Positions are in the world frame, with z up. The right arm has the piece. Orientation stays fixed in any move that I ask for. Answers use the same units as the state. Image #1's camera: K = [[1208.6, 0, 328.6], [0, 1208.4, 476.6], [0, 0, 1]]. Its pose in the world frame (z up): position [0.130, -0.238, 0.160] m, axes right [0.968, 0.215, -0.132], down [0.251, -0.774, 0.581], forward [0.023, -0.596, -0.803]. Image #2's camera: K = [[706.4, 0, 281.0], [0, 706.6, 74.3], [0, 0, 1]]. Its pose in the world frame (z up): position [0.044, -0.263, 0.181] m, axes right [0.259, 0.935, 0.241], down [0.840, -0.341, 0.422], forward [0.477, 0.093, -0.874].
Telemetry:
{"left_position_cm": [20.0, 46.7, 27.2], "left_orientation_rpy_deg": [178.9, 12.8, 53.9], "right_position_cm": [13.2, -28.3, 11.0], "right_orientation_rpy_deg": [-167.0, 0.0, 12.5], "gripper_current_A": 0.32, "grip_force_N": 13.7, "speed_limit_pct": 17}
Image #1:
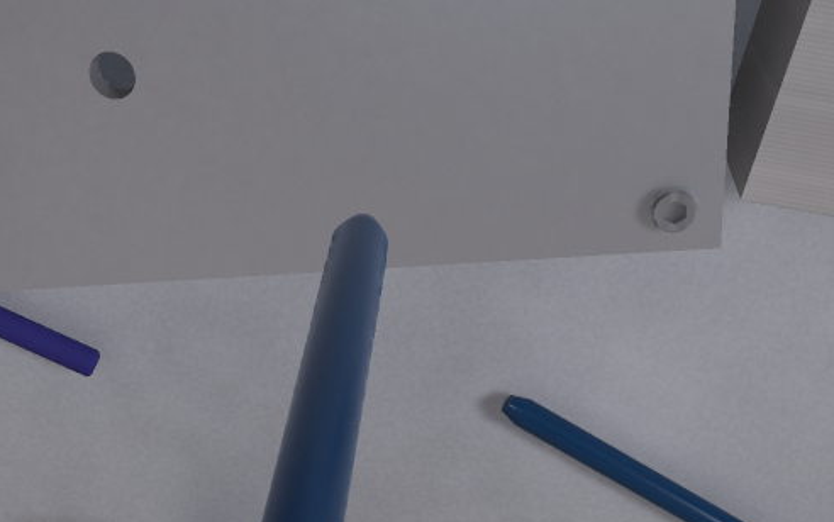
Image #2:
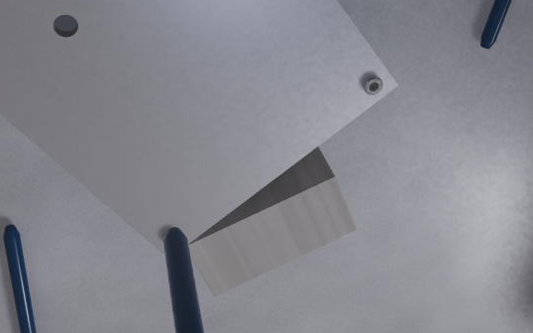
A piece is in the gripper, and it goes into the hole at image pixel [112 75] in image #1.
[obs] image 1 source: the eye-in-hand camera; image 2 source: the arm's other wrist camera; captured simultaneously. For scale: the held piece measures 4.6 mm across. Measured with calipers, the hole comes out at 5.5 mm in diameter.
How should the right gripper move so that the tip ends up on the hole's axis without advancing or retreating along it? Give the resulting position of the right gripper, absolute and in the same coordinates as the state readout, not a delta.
[10.0, -29.3, 11.0]
